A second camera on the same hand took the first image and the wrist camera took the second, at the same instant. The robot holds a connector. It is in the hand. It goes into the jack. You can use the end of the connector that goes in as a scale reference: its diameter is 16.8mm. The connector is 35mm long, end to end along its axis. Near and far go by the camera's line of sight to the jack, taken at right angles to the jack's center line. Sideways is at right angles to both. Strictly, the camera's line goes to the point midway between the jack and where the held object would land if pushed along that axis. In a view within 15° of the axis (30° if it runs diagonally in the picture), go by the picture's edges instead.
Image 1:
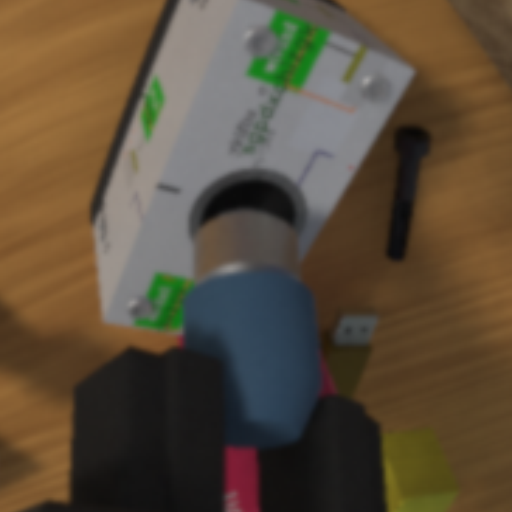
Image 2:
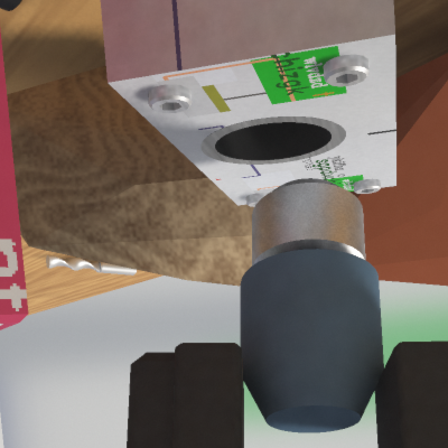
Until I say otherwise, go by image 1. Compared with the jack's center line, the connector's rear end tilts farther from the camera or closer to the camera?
farther
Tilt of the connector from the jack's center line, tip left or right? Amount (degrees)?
right, 15°
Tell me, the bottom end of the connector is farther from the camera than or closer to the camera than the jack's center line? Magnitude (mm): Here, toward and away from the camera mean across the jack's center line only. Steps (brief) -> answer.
Image 1: tip at (244, 231), jack at (248, 220)
Image 2: tip at (306, 202), jack at (273, 142)
Let g be the gap along the axis, d the offset away from image 1's camera, and s the offset to the right in image 1
s ≈ -1.3 mm
In image 1 it looks 1.4 mm out along the axis: 0.6 g + 0.8 d + 0.01 s = 1.4
In image 2 it looks 8.8 mm out along the axis: 0.96 g - 0.18 d + 0.23 s = 8.8
Solving: g = 8.6 mm, d = -4.7 mm
Answer: closer, 4.7 mm
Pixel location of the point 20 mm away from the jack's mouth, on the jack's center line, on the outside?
(277, 292)
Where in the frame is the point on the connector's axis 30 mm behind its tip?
(253, 403)
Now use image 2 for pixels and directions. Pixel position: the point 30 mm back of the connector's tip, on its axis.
(312, 387)
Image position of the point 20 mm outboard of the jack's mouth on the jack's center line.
(282, 278)
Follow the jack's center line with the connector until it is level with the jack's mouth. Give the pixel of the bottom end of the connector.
(302, 144)
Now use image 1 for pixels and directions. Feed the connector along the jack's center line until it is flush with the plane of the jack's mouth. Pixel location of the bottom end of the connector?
(233, 203)
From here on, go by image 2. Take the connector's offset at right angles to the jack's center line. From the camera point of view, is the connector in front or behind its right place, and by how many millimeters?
Behind, 2.1 mm
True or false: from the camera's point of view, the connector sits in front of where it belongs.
False
